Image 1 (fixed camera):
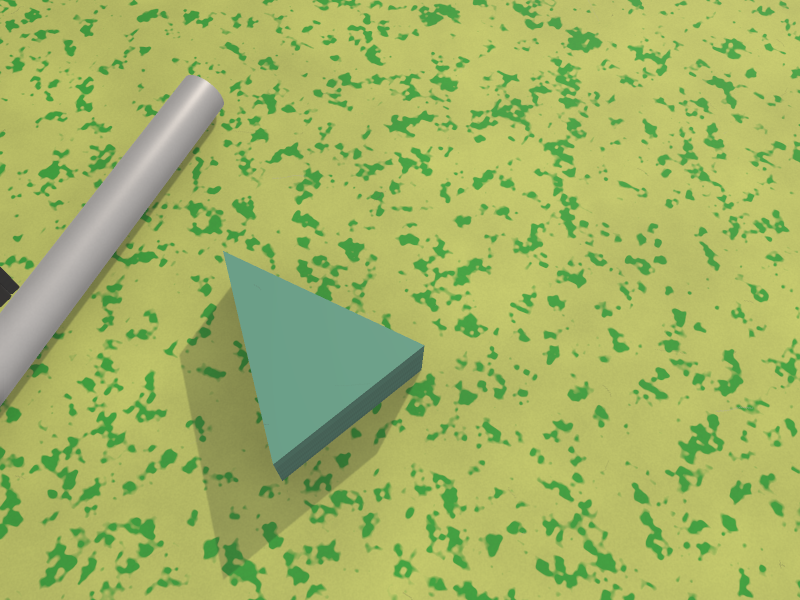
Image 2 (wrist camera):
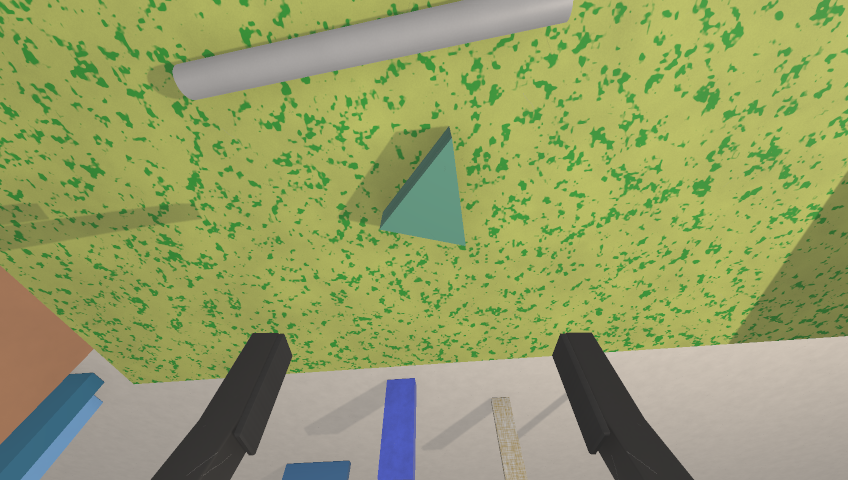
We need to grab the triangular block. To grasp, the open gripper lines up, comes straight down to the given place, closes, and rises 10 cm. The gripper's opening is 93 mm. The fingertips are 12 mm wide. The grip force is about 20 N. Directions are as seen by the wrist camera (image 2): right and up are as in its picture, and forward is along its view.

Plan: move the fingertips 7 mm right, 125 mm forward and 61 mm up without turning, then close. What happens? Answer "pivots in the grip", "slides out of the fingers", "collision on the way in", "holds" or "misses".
holds

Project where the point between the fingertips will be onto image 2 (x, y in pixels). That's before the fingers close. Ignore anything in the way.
(432, 207)
